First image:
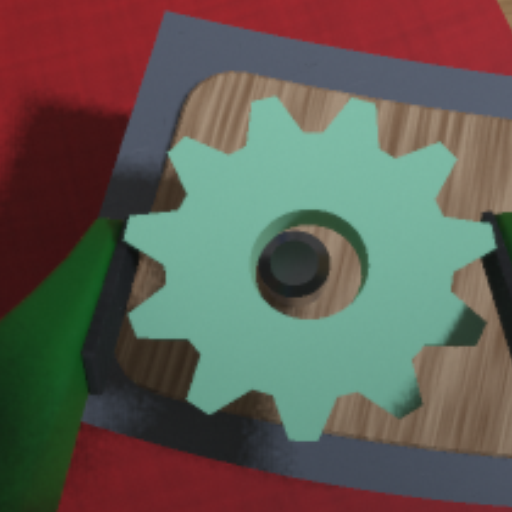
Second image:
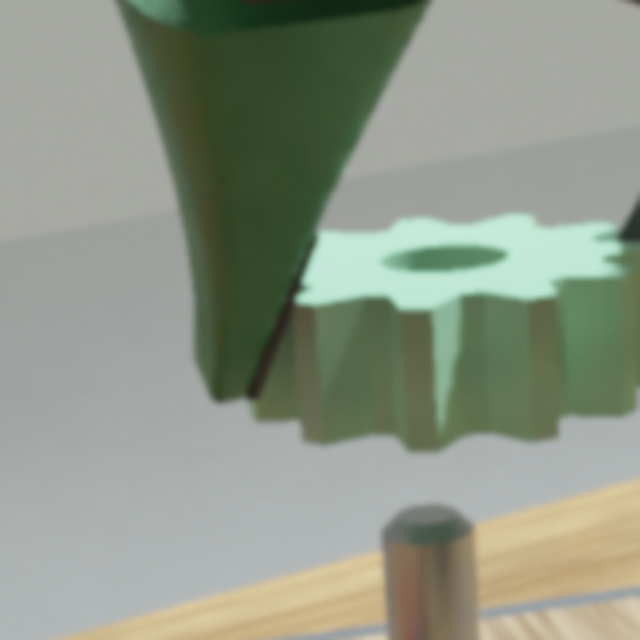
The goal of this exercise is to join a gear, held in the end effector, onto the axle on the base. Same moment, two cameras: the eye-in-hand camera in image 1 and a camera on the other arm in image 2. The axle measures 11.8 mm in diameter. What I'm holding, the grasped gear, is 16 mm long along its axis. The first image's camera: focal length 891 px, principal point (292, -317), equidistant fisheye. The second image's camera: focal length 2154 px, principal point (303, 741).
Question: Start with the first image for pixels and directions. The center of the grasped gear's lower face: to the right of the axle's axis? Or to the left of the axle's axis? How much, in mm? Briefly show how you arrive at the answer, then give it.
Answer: Lower end at (308, 273), axle at (294, 262)
Gap along the axis ≈ 15.6 mm
Pushed straight on, it lands at (308, 282)
Its miss has a component of 14.2 px to the right
Scale that way ≈ 6.27 px/mm
Offset = 14.2 / 6.27 = 2.3 mm
So: right, 2.3 mm

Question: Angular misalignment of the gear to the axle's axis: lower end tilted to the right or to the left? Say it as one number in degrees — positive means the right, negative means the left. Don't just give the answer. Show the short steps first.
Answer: Lower end at (308, 273)
10 mm back along its center line: (309, 268)
If it were straight, that would be at (308, 267)
The difference has a component of 0.3 px to the right
At about 7.52 px/mm, that's 0.3 / 7.52 = 0.0 mm
Its rear end leans asin(0.0 / 10) = 0° that way
So: 0

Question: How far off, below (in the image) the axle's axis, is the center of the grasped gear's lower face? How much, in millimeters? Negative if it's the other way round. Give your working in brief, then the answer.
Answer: Lower end at (308, 273), axle at (294, 262)
Gap along the axis ≈ 15.6 mm
Pushed straight on, it lands at (308, 282)
Its miss has a component of 19.8 px toward the bottom of the picture
Scale that way ≈ 5.79 px/mm
Offset = 19.8 / 5.79 = 3.4 mm
So: 3.4

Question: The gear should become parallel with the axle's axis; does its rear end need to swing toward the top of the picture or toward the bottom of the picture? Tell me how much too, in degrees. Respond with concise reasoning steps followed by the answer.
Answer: Lower end at (308, 273)
10 mm back along its center line: (309, 268)
If it were straight, that would be at (308, 267)
The difference has a component of 0.8 px toward the bottom of the picture
At about 6.96 px/mm, that's 0.8 / 6.96 = 0.1 mm
Its rear end leans asin(0.1 / 10) = 1° that way, so its lower end points toward the top of the picture
So: up, 1°
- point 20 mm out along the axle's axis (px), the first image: (292, 248)
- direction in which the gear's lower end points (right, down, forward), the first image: [0.01, 0.68, 0.73]
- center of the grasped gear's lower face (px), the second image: (449, 392)
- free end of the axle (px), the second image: (426, 514)
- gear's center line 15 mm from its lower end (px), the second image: (444, 266)
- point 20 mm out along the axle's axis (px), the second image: (417, 354)
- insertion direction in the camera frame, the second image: [0.08, 0.91, 0.40]
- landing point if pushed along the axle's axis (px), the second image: (456, 517)

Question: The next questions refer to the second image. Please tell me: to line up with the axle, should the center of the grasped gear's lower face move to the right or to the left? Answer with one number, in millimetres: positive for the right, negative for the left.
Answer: -3.6

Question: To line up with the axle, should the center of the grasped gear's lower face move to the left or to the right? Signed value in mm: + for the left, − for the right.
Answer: 3.6
